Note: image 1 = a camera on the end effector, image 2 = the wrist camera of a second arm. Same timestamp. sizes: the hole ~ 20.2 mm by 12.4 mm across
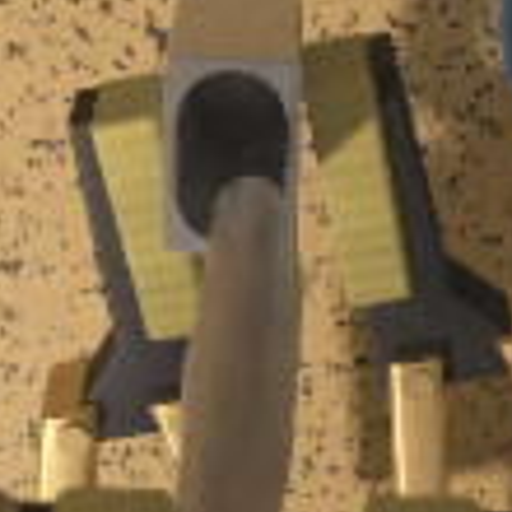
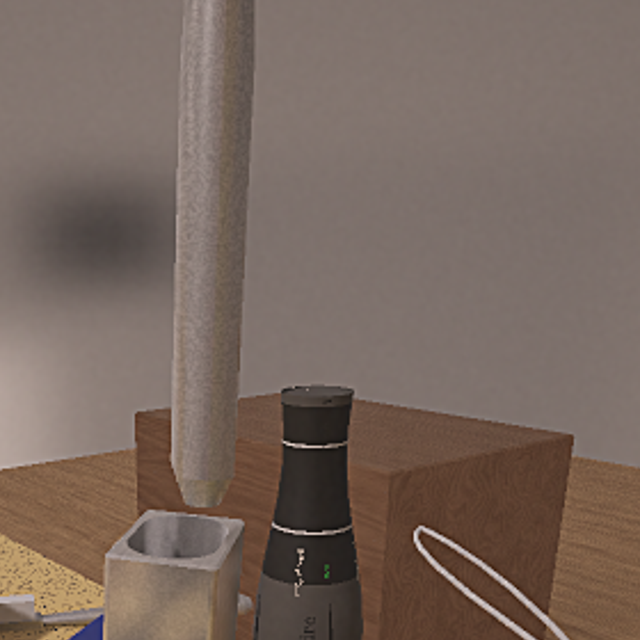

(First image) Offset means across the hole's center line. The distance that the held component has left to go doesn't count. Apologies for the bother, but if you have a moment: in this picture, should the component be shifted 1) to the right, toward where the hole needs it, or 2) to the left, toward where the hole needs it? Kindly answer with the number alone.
2
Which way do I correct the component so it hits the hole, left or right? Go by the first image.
left
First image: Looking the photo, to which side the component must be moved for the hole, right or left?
Left
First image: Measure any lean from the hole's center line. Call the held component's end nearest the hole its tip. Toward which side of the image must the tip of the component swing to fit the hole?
Left
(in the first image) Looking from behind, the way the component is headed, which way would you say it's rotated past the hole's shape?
Counterclockwise.
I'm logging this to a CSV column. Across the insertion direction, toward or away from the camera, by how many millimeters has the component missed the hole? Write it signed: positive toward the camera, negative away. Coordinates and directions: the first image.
-5.4
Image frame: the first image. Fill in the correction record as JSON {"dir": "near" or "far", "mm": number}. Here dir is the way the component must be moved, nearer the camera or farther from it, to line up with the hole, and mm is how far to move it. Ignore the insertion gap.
{"dir": "near", "mm": 5.4}
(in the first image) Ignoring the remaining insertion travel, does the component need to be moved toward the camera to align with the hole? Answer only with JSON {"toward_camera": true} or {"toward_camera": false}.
{"toward_camera": true}
